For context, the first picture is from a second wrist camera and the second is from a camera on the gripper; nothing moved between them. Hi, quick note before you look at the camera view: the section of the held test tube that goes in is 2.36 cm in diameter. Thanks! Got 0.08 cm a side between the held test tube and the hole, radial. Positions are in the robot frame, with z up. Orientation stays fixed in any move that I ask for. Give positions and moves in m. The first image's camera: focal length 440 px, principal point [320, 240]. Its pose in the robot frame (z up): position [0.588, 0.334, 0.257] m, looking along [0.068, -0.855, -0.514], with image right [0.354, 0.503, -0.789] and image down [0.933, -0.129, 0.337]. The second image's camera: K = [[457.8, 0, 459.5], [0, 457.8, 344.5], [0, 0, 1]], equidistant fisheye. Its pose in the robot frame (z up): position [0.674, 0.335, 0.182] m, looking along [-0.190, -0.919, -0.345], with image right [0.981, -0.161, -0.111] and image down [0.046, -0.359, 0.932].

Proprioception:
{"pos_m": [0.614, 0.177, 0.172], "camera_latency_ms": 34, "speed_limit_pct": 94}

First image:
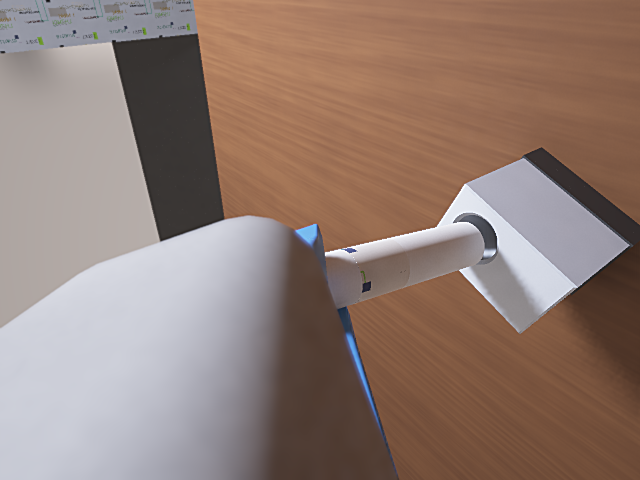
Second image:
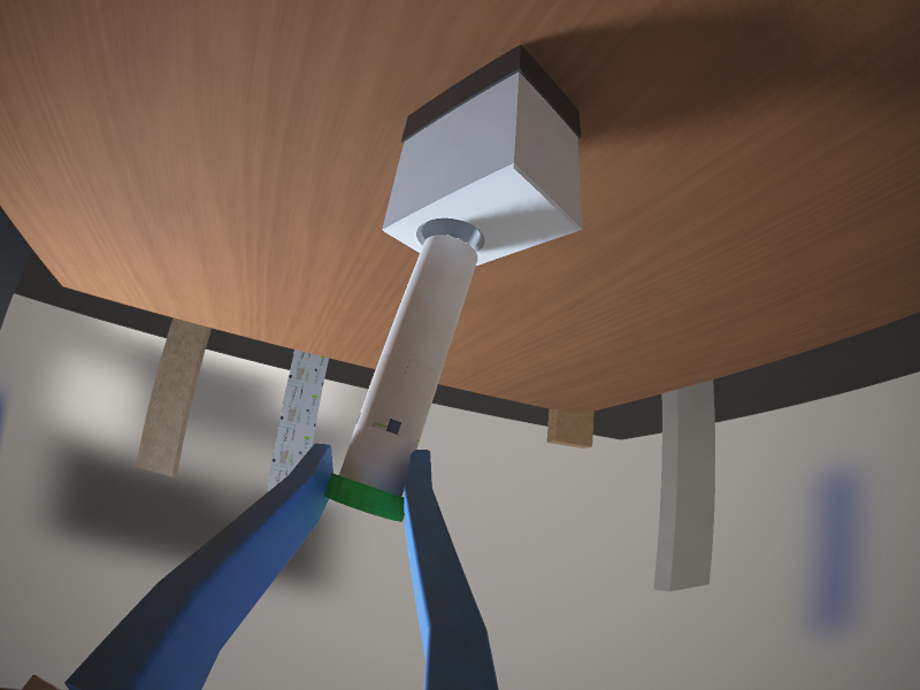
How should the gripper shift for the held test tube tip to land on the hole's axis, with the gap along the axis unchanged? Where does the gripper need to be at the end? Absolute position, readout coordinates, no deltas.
[0.613, 0.179, 0.172]

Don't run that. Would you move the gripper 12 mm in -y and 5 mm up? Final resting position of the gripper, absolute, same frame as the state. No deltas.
[0.614, 0.165, 0.177]
